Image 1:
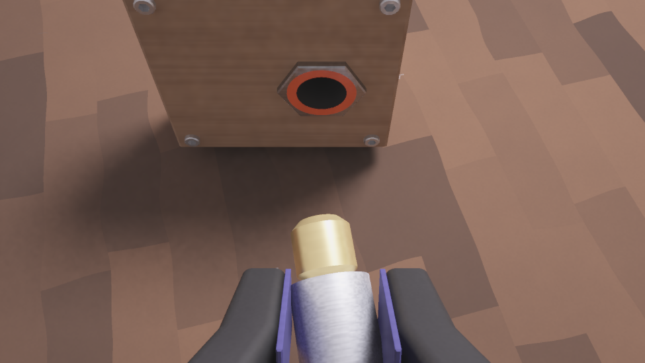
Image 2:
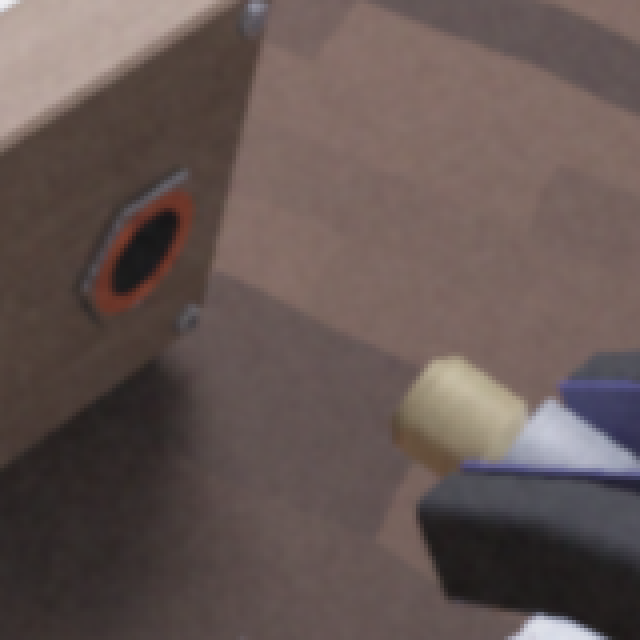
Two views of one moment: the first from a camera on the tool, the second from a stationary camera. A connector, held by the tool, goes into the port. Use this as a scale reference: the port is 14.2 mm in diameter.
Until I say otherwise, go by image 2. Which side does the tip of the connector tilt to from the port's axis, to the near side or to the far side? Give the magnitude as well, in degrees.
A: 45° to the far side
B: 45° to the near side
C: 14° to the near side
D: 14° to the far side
C

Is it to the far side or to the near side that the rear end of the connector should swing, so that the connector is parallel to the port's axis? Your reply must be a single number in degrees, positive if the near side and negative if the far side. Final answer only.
14

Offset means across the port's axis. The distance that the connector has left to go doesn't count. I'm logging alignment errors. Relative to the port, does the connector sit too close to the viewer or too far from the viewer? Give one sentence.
It sits too close to the viewer.

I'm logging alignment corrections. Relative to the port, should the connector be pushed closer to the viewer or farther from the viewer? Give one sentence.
It should be pushed farther from the viewer.
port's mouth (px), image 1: (321, 93)
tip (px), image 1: (318, 221)
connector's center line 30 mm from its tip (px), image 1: (341, 357)
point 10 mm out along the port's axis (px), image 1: (321, 122)
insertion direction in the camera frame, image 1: [0.00, -0.86, 0.50]
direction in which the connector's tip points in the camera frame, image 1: [-0.16, -0.93, 0.34]
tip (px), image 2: (412, 392)
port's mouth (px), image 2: (144, 252)
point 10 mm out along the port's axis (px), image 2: (199, 292)
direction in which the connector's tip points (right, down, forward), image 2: [-0.78, -0.59, 0.21]
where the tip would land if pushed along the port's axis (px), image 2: (150, 206)
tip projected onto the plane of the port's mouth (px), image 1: (319, 72)
